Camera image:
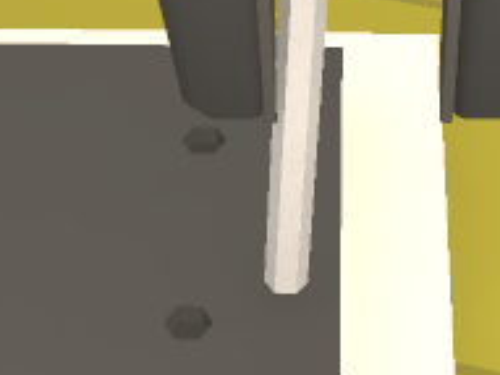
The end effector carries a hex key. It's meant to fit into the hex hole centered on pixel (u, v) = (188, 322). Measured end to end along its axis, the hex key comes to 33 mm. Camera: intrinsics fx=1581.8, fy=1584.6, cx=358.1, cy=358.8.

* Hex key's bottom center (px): (285, 284)
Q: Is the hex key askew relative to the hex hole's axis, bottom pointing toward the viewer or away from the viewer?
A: Toward
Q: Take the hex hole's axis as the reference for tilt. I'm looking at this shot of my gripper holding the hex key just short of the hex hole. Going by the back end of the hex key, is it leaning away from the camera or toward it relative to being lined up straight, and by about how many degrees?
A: Away from the camera, 12°
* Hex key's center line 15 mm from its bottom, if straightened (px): (282, 164)
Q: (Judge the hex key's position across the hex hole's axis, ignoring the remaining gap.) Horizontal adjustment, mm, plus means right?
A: -8.9 mm
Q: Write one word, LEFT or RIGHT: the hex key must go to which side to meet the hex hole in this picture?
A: LEFT
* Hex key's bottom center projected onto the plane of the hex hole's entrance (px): (285, 287)
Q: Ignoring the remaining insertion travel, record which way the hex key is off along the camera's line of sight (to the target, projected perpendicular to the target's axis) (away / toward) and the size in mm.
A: Away, 3.4 mm
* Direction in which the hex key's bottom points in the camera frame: [-0.08, 0.77, 0.63]
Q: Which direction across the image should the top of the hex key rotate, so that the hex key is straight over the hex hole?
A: Left
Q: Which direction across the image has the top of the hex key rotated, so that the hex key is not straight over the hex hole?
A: Right
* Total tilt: 13 deg
